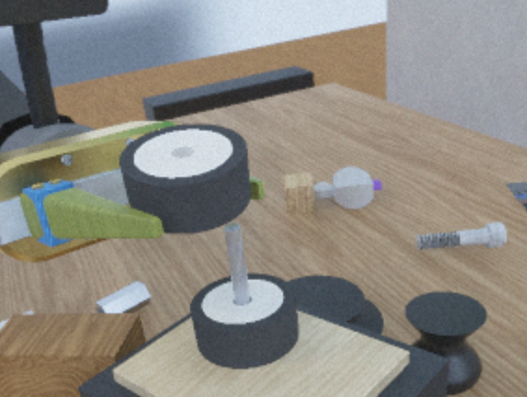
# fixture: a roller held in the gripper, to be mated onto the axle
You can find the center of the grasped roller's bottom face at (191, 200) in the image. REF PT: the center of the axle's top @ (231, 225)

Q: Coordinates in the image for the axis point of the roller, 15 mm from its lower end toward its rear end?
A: (185, 167)
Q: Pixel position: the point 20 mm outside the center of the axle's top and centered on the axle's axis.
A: (224, 181)
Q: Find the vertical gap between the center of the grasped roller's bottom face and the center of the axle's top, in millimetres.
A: 15.6
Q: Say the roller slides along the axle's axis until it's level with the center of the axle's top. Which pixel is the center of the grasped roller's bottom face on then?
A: (197, 234)
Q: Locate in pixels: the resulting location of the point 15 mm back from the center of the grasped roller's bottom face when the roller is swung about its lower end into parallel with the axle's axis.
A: (184, 164)
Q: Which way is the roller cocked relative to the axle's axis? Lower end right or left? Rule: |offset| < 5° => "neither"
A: neither
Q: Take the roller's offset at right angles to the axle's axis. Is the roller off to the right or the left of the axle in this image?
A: The left
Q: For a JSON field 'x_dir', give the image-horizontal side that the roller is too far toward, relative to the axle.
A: left
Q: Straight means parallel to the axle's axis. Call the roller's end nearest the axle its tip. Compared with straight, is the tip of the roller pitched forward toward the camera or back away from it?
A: The tip is pitched back away from the camera.
